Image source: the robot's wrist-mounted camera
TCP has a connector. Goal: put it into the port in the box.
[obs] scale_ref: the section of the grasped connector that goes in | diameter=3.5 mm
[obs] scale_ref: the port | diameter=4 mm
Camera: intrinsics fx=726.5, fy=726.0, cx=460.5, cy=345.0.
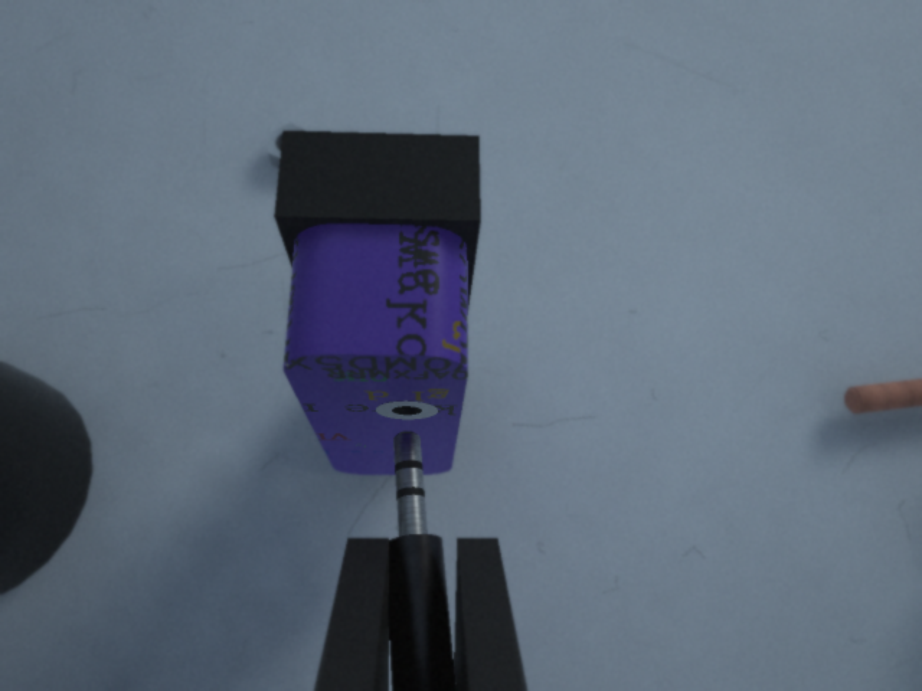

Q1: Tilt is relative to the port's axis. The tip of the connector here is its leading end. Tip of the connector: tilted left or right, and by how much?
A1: Left by 5°
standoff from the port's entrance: 3.3 mm
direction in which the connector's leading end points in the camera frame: [-0.10, -0.86, 0.51]
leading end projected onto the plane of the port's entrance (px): (406, 410)
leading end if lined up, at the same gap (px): (406, 434)
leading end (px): (406, 434)
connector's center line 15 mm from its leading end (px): (414, 550)
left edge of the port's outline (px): (391, 410)
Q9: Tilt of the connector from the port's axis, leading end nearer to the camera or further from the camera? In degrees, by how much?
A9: 9° further
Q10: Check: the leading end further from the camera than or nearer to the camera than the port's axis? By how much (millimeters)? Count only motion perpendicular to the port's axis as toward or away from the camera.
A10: 0.0 mm
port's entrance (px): (407, 410)
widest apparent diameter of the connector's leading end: 19 px
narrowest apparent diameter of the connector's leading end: 8 px
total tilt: 10°
